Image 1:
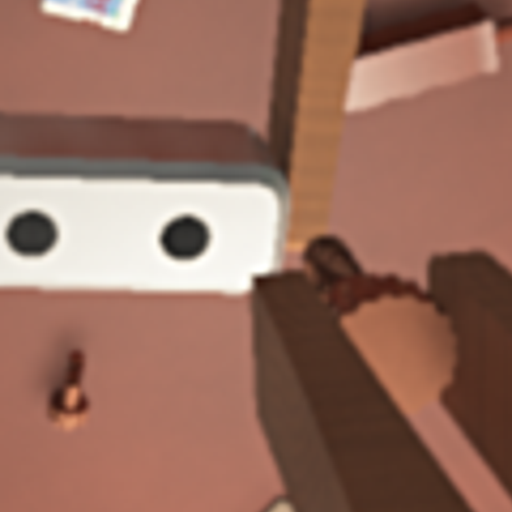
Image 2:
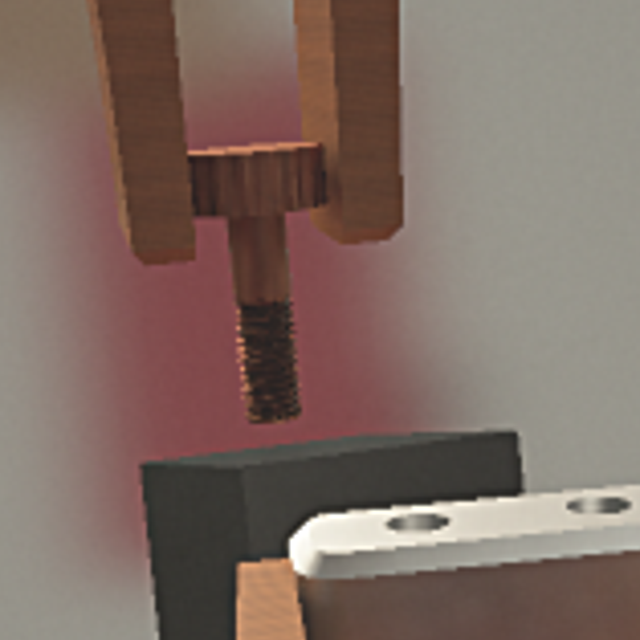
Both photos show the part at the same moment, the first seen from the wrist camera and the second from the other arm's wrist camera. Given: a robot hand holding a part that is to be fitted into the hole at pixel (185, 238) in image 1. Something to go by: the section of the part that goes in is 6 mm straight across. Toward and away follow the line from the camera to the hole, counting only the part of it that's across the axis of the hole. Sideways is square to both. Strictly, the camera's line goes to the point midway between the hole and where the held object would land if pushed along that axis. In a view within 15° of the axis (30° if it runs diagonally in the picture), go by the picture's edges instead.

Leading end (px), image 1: [324, 255]
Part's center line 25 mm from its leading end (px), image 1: [385, 350]
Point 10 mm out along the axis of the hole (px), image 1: [196, 273]
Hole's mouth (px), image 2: [417, 522]
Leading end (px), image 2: [274, 417]
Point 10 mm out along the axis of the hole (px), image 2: [412, 432]
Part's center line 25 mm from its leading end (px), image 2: [251, 169]
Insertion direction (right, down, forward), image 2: [0.07, 0.98, 0.18]
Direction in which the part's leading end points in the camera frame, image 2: [0.08, 0.97, 0.23]
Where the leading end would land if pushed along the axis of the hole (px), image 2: [285, 549]
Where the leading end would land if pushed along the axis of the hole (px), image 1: [299, 207]

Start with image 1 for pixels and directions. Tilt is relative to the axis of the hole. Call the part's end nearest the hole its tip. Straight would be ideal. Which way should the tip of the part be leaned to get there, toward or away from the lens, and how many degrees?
Toward the lens, 3°

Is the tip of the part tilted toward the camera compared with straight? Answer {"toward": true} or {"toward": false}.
{"toward": false}

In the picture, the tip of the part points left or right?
left

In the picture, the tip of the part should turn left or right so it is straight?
right

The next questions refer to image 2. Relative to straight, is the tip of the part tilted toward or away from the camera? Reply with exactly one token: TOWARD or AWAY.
AWAY

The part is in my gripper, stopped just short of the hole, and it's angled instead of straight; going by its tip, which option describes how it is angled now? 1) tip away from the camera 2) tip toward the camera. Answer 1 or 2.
1
